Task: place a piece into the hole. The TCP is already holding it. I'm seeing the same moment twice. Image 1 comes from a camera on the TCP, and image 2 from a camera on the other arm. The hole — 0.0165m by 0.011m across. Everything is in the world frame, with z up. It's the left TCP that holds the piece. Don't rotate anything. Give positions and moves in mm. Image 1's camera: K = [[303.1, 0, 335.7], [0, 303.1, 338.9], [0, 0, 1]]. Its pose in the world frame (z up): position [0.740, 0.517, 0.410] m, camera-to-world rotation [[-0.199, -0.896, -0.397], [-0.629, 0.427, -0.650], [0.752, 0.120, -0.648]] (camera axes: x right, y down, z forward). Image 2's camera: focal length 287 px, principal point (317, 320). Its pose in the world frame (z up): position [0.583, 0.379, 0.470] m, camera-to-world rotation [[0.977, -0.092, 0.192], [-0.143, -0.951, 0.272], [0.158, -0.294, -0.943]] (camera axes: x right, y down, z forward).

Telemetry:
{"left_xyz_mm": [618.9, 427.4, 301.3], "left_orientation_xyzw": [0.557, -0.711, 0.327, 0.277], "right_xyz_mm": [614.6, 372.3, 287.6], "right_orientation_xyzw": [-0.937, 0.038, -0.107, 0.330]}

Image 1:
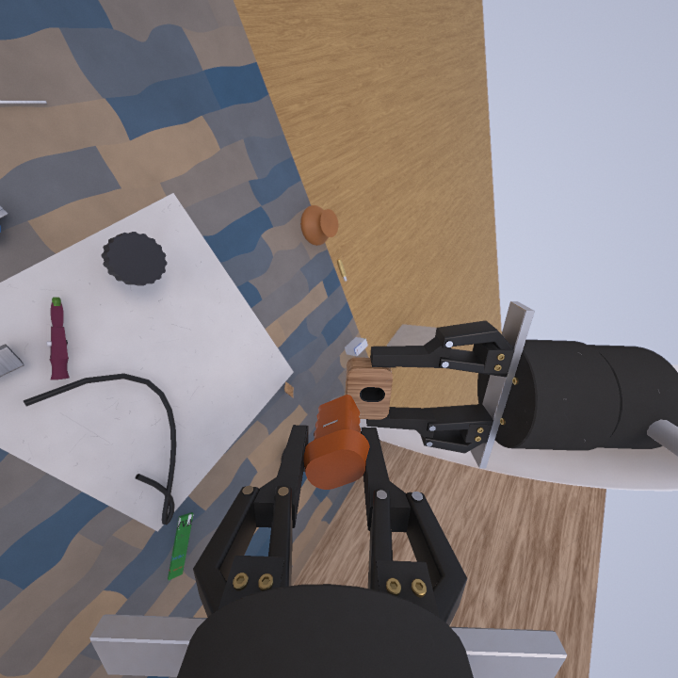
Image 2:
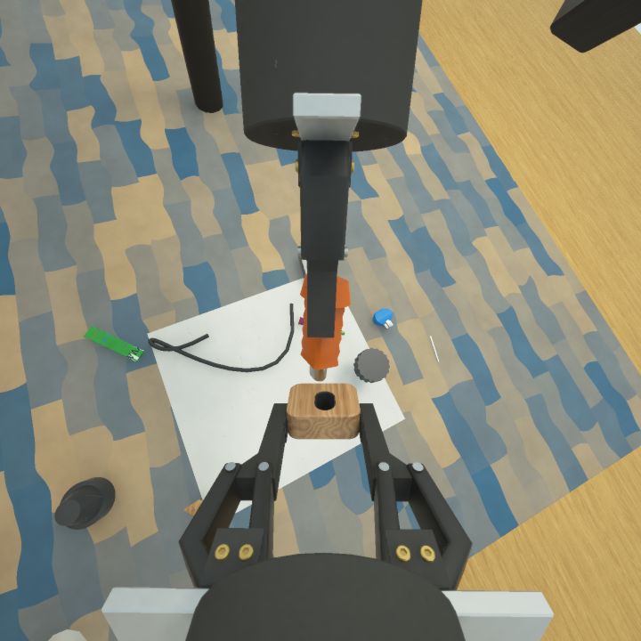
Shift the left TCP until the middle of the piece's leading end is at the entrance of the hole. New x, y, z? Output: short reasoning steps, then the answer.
Now at [618.9, 427.4, 301.3]
Move by [-0.4, -16.0, 16.8]
x: 618.9 - 0.4 = 618.5
y: 427.4 - 16.0 = 411.4
z: 301.3 + 16.8 = 318.1
Final answer: [618.5, 411.4, 318.1]
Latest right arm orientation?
[-0.937, 0.038, -0.107, 0.330]
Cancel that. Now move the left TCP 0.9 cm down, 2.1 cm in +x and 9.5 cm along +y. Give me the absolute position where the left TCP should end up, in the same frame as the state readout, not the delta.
[639.9, 522.4, 292.3]
